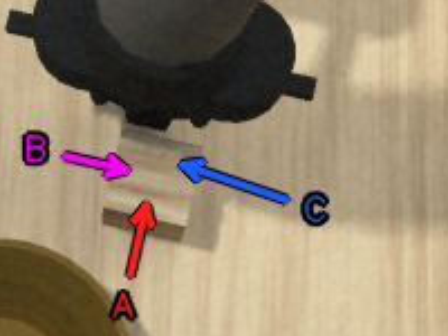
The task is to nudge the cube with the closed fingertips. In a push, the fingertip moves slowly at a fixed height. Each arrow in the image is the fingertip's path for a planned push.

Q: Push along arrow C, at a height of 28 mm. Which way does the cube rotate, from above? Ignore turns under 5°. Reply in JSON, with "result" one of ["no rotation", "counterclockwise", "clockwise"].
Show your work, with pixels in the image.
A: The push goes from [285, 199] to [183, 164].
In the image, it goes mostly left.
The center of mass is at [151, 186]. Projected to the push's height, it's at [152, 181].
The push's line passes above the center of mass.
Pushing left, above the center of mass, turns it counterclockwise.
Answer: {"result": "counterclockwise"}
